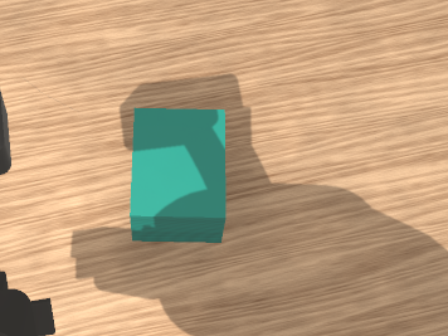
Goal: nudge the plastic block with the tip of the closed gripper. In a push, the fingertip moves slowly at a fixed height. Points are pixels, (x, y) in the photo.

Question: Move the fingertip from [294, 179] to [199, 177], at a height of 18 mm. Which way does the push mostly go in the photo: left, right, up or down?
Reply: left

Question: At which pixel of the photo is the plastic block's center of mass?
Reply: [178, 176]

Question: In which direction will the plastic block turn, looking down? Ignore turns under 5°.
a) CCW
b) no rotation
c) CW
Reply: b
